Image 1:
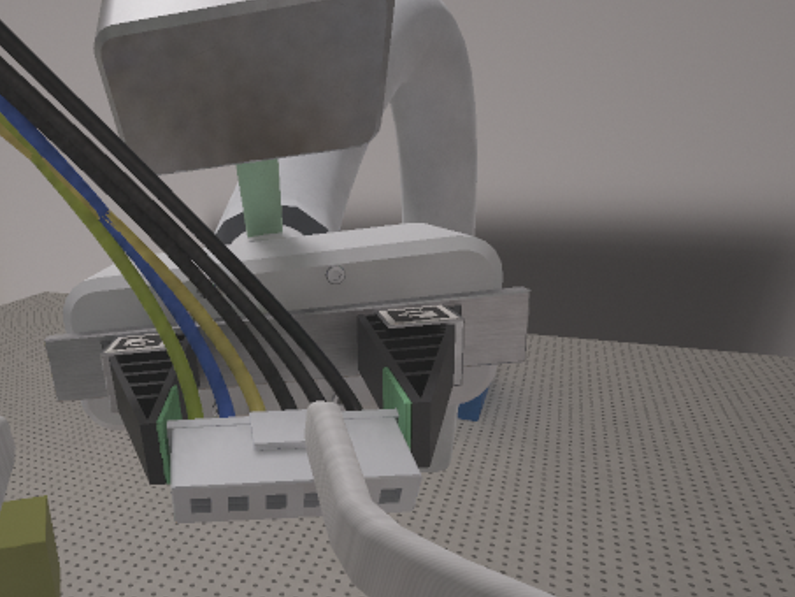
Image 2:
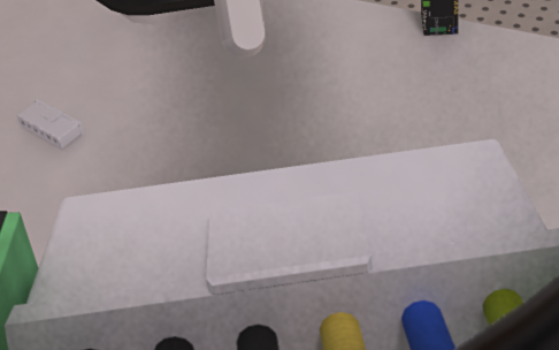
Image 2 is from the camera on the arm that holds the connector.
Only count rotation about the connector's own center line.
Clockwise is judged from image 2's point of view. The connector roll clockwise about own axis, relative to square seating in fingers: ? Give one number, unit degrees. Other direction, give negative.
-6.0

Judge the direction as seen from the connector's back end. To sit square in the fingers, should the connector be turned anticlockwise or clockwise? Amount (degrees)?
Clockwise, 6.0 deg

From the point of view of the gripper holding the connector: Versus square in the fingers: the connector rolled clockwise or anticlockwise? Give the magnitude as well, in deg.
Anticlockwise, 6.0 deg

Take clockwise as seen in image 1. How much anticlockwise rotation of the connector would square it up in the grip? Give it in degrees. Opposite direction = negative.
6.0
